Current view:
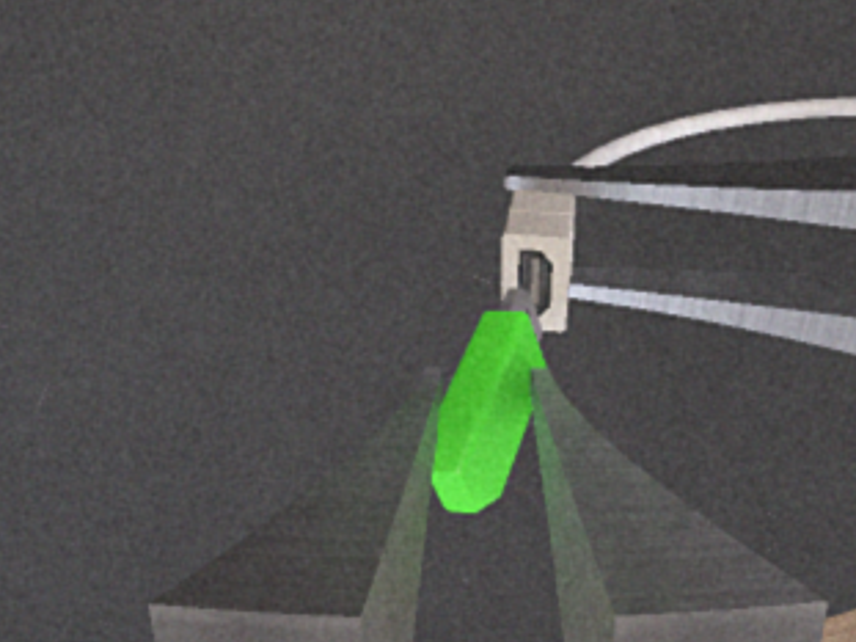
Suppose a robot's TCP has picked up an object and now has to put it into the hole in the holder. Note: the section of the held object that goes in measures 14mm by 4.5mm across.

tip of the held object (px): (527, 313)
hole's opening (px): (534, 284)
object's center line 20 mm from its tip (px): (499, 379)
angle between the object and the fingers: 36.5°
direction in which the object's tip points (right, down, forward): [0.27, -0.62, 0.74]
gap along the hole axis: 3.1 mm
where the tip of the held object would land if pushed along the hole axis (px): (528, 304)
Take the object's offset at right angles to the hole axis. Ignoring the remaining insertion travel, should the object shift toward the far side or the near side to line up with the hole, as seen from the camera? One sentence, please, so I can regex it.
It should shift toward the near side.
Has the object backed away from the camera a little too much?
Yes
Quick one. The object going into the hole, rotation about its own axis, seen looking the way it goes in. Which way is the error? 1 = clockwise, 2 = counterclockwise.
2
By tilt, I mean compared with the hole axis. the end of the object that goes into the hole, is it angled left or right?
right
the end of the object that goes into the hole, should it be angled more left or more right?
left
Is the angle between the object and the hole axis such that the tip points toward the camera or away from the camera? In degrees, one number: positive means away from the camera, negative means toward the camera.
-8.8
